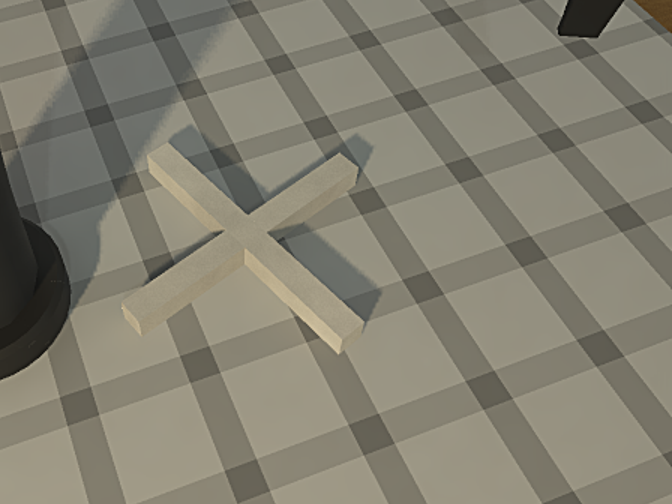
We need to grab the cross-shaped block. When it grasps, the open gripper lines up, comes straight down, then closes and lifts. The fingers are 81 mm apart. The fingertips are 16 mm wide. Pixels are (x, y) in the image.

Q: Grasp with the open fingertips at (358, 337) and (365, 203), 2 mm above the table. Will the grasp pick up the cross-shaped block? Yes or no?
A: No
